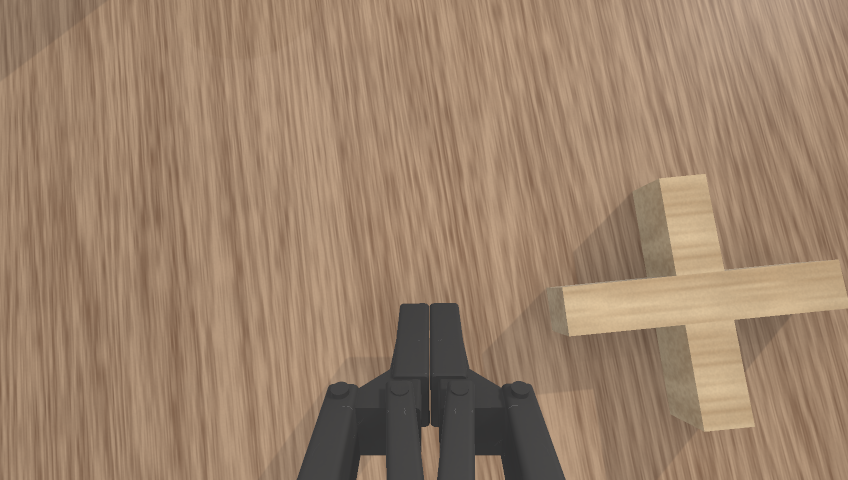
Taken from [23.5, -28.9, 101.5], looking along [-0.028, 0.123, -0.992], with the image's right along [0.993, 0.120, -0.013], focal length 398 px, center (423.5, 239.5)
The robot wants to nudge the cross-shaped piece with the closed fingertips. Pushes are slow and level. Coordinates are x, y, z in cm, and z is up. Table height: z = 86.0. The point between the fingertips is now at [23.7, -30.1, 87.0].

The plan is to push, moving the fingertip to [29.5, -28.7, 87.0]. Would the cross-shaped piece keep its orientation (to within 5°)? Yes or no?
Yes

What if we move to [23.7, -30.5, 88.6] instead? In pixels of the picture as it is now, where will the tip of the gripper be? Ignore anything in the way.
[427, 343]
